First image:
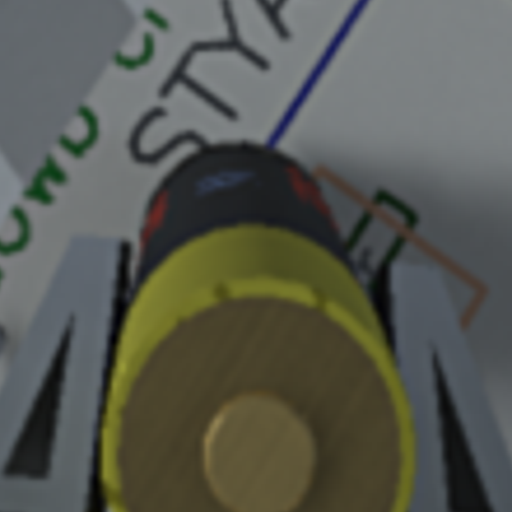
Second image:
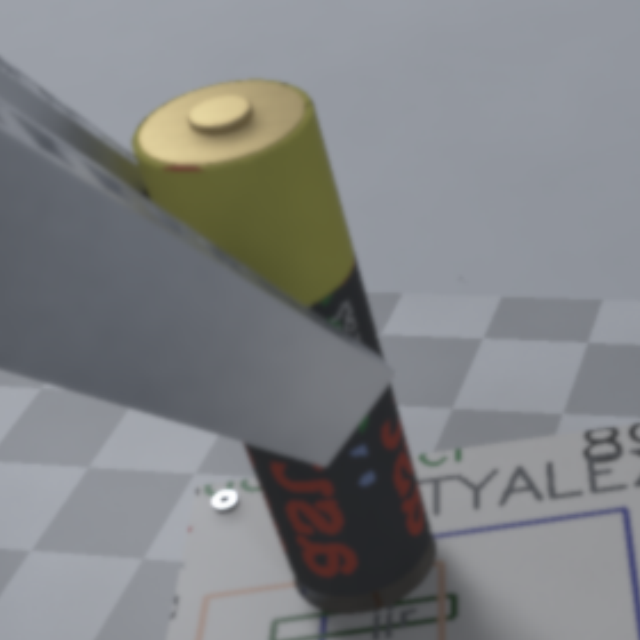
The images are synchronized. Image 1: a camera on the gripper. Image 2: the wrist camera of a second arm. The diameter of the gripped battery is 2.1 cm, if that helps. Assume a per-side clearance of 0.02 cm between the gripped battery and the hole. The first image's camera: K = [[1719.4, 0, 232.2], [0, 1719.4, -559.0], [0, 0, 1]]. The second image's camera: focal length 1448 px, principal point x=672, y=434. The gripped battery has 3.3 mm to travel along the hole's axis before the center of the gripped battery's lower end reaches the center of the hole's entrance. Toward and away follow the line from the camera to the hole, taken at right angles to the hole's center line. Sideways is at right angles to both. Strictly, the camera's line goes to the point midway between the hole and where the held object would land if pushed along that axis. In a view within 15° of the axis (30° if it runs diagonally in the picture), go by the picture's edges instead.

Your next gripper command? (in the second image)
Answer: It's lined up and straight, so guide it straight in.
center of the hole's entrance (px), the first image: x=238, y=247
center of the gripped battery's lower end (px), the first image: x=240, y=253
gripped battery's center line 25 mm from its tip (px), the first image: x=245, y=304
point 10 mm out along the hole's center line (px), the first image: x=239, y=265
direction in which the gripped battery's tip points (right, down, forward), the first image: [-0.01, 0.27, 0.96]
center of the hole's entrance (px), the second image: x=365, y=560
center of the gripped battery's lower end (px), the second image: x=360, y=545
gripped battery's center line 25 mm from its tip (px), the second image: x=318, y=416
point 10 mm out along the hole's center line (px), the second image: x=349, y=512
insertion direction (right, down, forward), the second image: [0.09, 0.75, 0.66]
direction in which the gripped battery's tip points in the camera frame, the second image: [0.09, 0.75, 0.66]
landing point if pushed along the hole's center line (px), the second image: x=365, y=560
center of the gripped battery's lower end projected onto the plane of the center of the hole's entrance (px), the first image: x=239, y=247
